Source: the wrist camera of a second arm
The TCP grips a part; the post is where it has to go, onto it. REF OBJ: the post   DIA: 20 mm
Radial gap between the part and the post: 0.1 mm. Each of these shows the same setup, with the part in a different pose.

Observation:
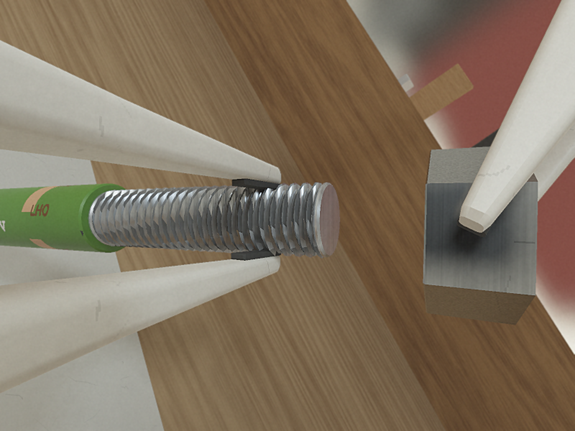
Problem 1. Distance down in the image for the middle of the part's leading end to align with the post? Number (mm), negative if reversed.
-2.4

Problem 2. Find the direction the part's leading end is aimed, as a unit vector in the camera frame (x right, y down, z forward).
[-0.91, -0.02, 0.42]

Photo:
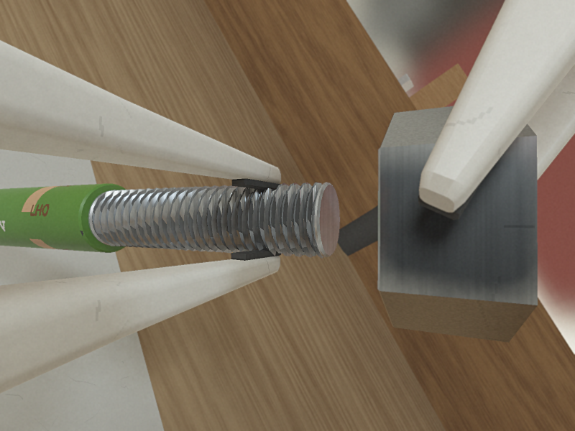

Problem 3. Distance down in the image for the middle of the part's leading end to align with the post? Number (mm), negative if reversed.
0.2

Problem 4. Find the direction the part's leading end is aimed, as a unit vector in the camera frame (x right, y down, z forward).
[-0.91, 0.00, 0.40]

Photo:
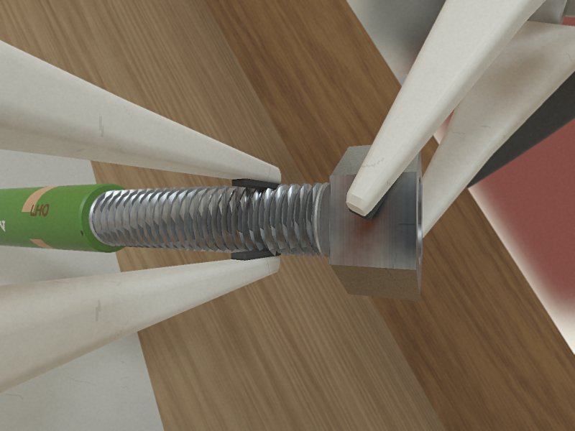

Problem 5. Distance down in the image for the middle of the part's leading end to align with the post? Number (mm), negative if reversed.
0.0

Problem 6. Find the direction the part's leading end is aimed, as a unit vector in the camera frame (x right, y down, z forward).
[-0.91, 0.00, 0.40]

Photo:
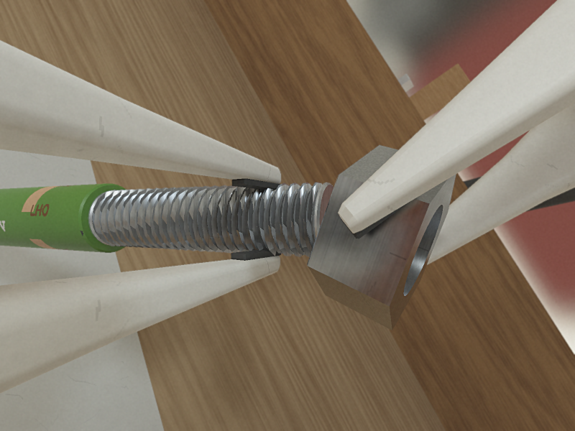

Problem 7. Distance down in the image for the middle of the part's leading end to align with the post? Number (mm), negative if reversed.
-0.5

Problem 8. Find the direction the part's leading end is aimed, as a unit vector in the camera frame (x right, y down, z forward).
[-0.81, -0.34, 0.49]

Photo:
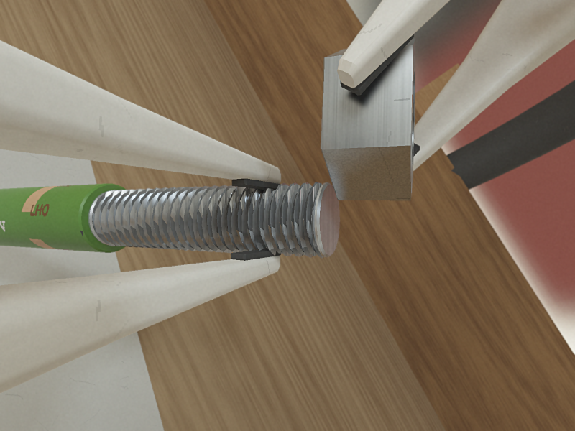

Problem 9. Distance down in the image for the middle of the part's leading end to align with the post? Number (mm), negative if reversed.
23.6

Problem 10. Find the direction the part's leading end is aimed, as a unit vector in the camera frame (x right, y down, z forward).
[-0.93, -0.03, 0.37]

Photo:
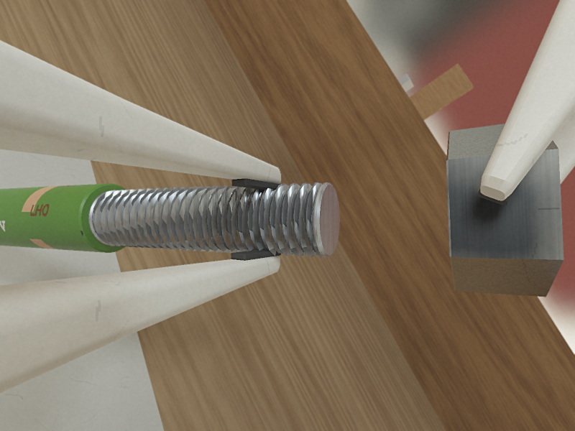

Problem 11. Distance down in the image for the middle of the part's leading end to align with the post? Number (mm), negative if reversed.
2.4

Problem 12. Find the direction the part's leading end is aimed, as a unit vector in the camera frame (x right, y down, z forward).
[-0.88, 0.03, 0.47]

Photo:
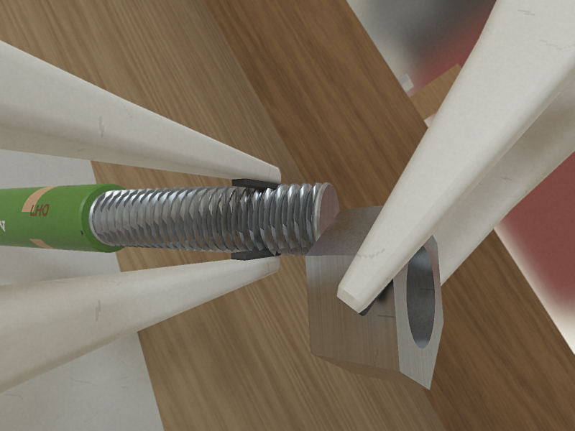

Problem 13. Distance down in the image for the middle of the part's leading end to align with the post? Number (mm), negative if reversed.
-16.7

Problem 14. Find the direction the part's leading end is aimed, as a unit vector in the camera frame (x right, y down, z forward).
[-0.80, 0.08, 0.59]

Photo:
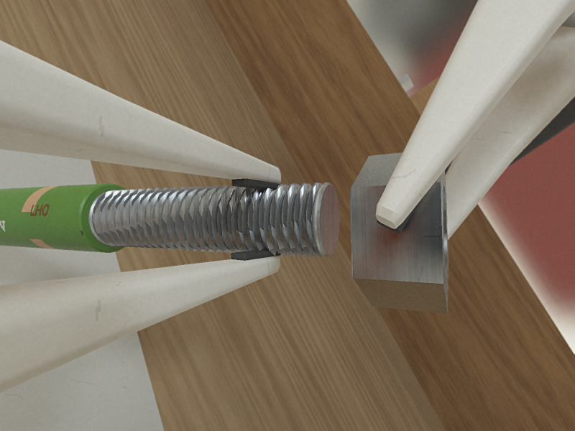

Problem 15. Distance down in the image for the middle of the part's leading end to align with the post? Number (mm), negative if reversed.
-2.6

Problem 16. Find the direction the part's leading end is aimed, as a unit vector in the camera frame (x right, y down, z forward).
[-0.89, 0.03, 0.46]
